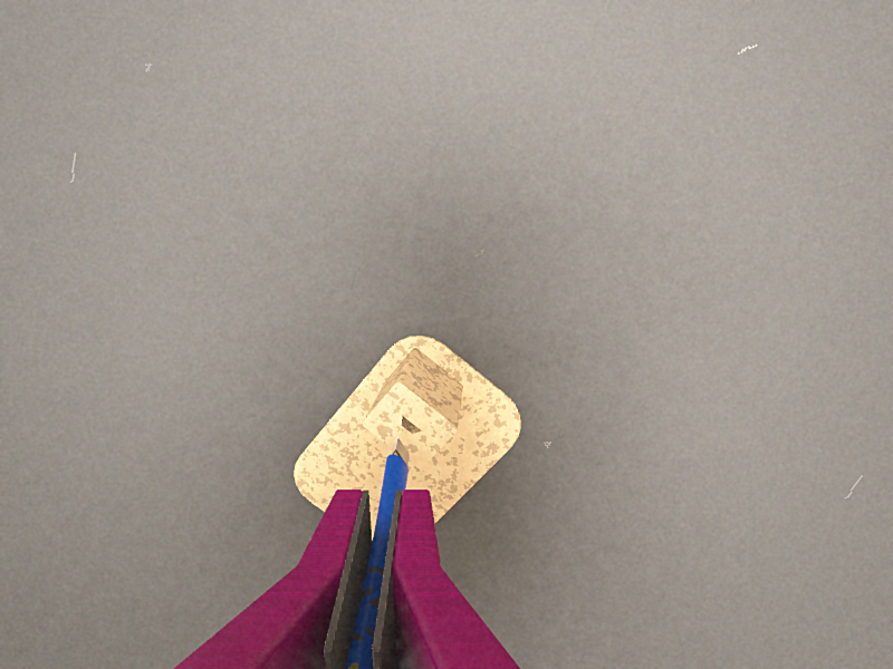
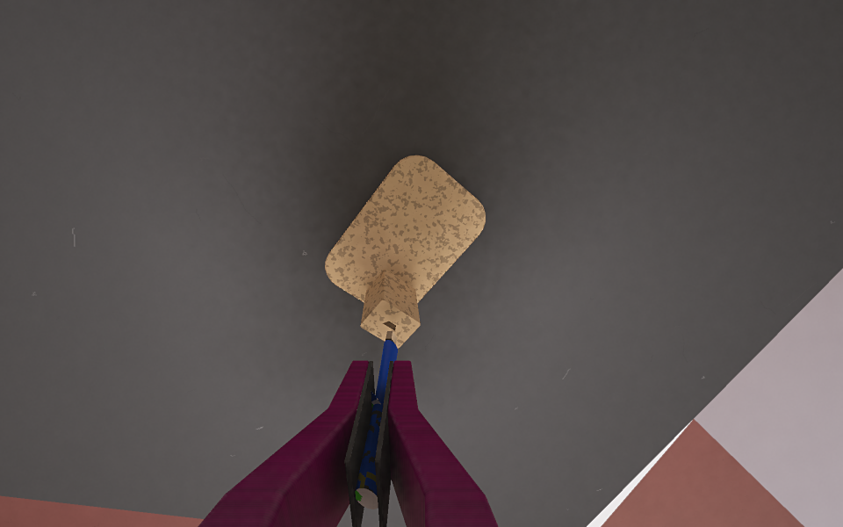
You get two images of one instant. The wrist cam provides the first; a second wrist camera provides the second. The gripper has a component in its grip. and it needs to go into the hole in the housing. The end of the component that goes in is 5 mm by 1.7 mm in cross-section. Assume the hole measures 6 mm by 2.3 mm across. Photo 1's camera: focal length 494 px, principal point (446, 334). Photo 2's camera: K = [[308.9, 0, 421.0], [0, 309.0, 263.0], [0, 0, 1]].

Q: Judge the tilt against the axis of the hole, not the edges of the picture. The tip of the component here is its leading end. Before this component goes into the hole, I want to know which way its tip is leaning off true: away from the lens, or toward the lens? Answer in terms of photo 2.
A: Away from the lens
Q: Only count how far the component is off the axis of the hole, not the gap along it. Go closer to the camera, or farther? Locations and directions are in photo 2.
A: Farther.
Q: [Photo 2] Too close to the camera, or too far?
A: Too close.
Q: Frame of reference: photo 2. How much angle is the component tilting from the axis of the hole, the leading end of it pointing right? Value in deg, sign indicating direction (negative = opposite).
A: 5
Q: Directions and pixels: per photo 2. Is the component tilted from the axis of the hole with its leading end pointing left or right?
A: right
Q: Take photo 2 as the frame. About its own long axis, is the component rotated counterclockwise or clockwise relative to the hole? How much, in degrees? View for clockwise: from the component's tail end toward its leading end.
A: clockwise, 22°
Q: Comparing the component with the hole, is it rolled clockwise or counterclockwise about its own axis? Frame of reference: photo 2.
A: clockwise
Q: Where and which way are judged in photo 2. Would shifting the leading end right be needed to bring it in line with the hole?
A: no
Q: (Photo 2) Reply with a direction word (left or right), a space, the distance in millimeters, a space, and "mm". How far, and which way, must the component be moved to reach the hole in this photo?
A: left 0.8 mm
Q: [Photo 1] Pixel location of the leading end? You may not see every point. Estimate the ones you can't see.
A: (400, 446)
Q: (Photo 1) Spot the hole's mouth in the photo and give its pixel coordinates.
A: (409, 426)
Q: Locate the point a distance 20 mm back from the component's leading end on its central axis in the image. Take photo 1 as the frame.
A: (391, 506)
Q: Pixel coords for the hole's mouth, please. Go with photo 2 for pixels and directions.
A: (390, 325)
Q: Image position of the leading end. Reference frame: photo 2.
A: (392, 335)
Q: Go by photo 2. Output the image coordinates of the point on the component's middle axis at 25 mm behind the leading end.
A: (385, 384)
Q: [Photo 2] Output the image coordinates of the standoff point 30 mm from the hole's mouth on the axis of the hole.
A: (389, 385)
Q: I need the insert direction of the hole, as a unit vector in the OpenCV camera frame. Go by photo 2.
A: [-0.08, -0.41, 0.91]
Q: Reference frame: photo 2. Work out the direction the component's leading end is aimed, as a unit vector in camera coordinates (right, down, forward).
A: [0.00, -0.34, 0.94]
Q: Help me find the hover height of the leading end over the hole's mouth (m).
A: 0.0078 m
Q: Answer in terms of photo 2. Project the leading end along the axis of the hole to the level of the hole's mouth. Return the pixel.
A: (392, 322)
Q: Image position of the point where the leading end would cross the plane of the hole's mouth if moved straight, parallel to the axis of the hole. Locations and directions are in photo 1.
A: (406, 430)
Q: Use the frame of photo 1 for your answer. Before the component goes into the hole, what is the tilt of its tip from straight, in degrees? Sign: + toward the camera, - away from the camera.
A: +2°
